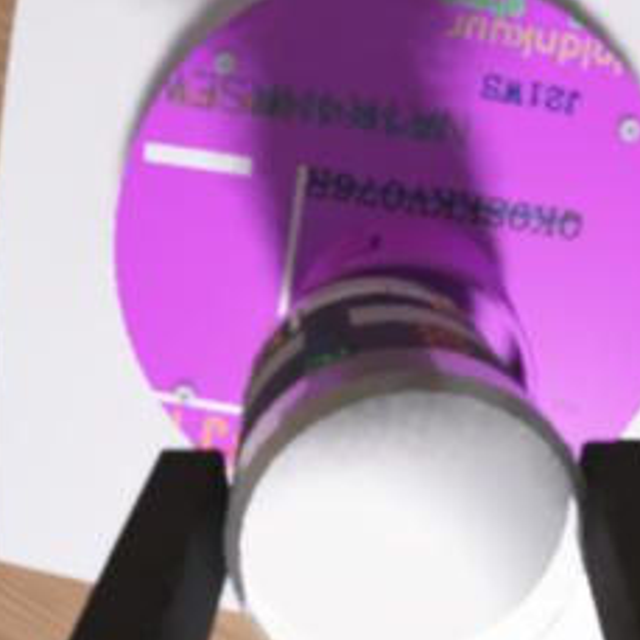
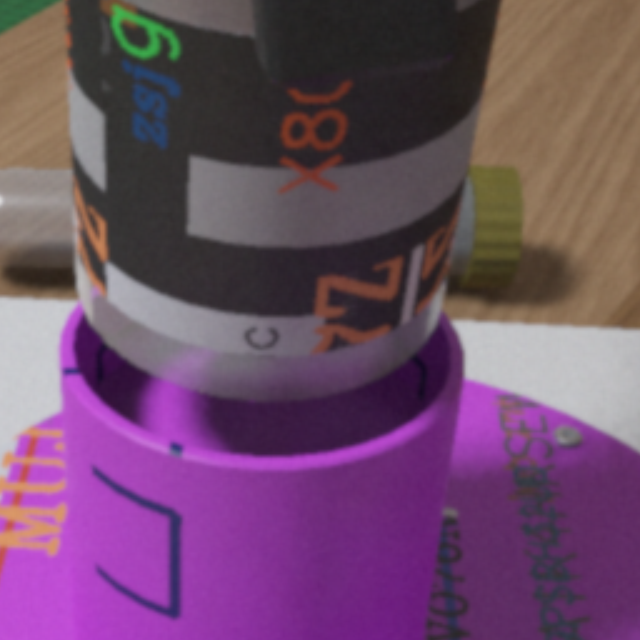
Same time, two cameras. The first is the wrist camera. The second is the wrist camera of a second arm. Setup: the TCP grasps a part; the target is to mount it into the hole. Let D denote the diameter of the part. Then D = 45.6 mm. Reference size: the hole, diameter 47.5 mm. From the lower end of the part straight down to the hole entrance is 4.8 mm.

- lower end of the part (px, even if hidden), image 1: [371, 401]
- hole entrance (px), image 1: [398, 392]
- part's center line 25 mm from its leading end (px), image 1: [386, 452]
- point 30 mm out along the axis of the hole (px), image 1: [394, 454]
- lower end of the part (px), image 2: [258, 288]
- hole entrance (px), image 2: [261, 340]
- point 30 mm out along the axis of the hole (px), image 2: [272, 118]
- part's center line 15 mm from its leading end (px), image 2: [265, 189]
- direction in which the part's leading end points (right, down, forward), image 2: [-0.02, 0.73, 0.68]
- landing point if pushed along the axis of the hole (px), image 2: [256, 320]
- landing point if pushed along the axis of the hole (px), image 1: [373, 392]
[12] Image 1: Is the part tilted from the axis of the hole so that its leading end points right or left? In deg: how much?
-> 8 degrees left
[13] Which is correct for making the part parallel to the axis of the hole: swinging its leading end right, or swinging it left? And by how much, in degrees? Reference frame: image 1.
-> 8 degrees right
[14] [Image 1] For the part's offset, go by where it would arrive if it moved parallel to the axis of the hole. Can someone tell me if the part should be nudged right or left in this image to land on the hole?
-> It should be nudged right.
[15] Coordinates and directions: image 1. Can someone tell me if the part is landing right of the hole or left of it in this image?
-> It's landing left of it.
